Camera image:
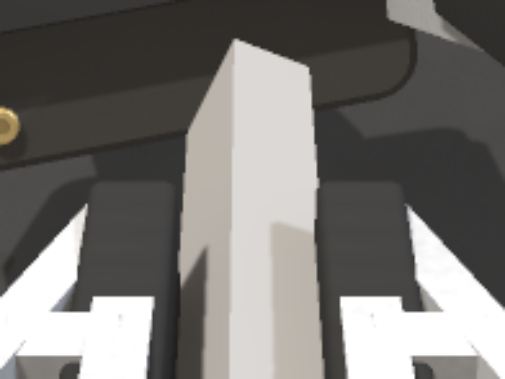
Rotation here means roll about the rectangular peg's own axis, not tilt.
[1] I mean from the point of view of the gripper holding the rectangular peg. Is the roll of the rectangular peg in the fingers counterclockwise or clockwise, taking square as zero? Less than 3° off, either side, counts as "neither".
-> Clockwise

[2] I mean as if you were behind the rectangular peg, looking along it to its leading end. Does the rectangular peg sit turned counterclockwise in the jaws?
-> No
